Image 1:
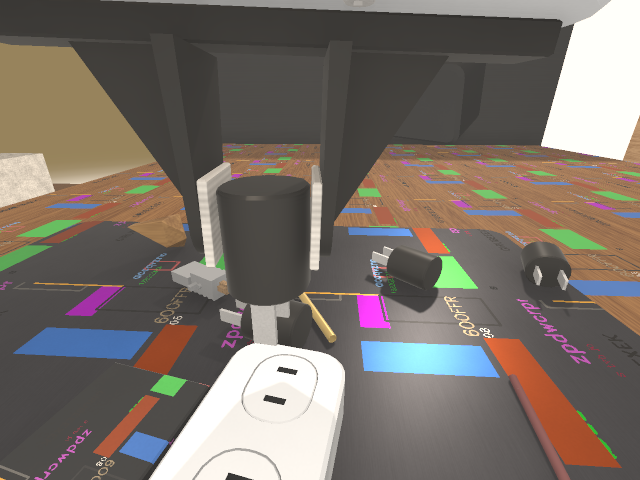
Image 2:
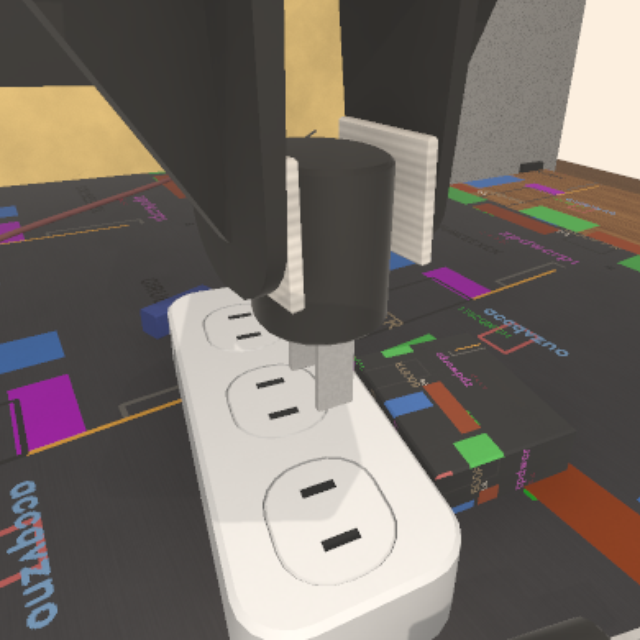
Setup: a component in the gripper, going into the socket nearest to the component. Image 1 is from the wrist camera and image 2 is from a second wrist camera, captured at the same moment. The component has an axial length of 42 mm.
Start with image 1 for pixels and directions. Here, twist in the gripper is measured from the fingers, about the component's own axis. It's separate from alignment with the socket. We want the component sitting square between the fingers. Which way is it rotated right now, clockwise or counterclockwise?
Right now it's rotated clockwise, by 12°.
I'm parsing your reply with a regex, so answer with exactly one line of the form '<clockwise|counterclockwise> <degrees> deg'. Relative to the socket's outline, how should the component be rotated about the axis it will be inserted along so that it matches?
clockwise 3 deg
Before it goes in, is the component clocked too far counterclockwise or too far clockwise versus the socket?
counterclockwise
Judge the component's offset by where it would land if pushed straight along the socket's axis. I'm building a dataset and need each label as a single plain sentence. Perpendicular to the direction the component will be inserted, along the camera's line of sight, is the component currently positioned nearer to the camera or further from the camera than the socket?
It is positioned nearer to the camera.
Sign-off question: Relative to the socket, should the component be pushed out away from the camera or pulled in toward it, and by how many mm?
Out away from the camera, 4.6 mm
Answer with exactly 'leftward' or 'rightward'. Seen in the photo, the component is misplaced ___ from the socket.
leftward
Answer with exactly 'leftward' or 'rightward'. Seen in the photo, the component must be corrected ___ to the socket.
rightward
